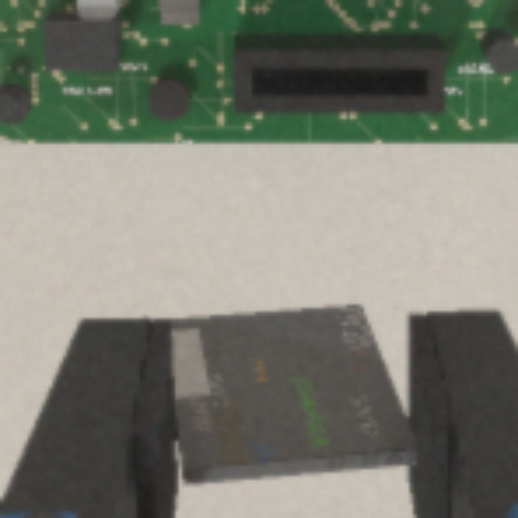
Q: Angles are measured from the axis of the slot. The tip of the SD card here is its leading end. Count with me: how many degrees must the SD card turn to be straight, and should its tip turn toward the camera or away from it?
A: 6 degrees, away from the camera.
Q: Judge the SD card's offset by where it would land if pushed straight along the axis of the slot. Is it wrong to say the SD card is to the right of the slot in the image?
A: Yes
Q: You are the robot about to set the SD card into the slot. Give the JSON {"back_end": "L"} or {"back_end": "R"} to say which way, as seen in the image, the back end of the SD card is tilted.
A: {"back_end": "R"}
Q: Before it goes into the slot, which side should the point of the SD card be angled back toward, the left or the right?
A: It should be angled back toward the right.
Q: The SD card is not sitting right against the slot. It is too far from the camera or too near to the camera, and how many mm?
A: Too far from the camera, by 18 mm.
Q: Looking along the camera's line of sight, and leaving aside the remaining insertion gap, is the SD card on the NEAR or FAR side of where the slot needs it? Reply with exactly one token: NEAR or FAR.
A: FAR
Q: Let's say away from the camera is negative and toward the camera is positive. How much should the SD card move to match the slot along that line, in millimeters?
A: +18 mm
